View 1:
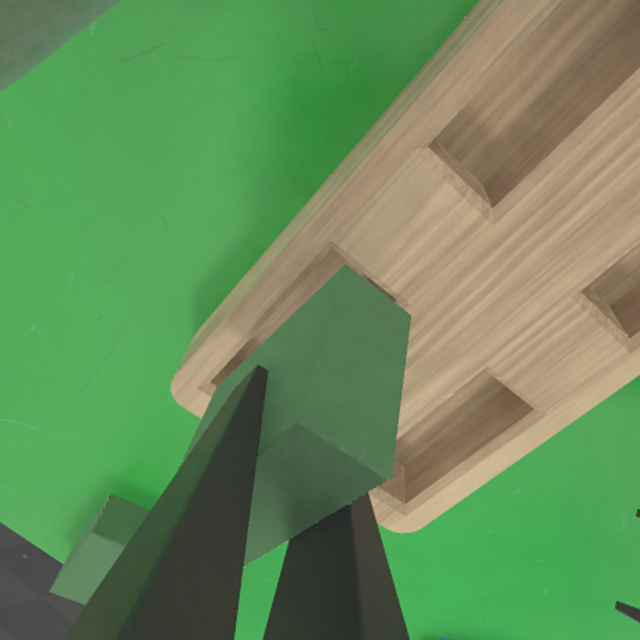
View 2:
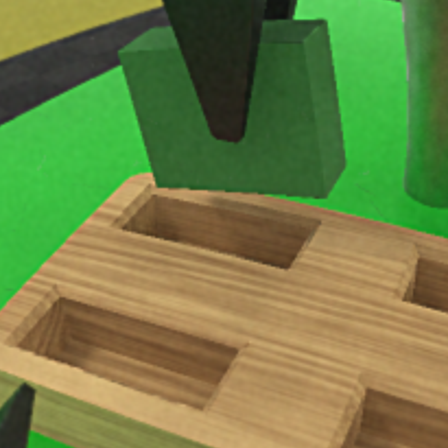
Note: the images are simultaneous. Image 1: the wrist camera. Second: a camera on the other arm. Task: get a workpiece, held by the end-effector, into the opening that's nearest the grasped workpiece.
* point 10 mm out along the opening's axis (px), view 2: x=212, y=190

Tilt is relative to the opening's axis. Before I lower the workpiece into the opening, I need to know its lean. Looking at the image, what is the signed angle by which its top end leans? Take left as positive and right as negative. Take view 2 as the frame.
8.1°

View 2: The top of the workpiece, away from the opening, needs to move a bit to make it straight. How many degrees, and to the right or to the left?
8.1° to the right

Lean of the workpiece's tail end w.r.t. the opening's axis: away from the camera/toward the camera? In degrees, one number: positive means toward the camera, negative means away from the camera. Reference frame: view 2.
-4.1

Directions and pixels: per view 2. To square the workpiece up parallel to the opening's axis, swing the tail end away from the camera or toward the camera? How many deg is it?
toward, 4.1°
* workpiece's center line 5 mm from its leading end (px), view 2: x=246, y=159
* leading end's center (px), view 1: x=306, y=352
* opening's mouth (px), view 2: x=214, y=222
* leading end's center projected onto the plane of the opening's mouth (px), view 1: x=314, y=315
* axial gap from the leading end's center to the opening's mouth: 14.4 mm
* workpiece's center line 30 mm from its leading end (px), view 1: x=267, y=475
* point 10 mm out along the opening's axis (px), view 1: x=292, y=374
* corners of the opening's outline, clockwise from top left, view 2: x=152, y=188, x=313, y=223, x=287, y=264, x=118, y=224

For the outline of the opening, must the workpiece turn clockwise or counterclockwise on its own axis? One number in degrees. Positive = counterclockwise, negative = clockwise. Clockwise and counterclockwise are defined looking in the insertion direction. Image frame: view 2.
0.0

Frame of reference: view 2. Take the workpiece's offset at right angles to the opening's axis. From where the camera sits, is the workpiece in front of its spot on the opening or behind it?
in front

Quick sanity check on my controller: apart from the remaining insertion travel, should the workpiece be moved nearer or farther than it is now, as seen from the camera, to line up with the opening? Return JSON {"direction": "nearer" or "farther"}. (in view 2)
{"direction": "farther"}
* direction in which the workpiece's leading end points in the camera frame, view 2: [0.22, 0.72, 0.66]
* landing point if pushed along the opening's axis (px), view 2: x=251, y=224
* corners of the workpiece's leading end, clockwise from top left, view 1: x=217, y=386, x=346, y=262, x=411, y=314, x=276, y=423
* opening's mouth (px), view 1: x=298, y=347
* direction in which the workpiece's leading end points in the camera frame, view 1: [0.11, -0.64, 0.76]
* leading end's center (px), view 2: x=249, y=177

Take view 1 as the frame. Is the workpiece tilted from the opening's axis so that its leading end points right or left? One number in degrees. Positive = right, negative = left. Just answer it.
4.3

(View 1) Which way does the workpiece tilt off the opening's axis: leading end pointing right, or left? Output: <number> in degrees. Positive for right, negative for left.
4.3
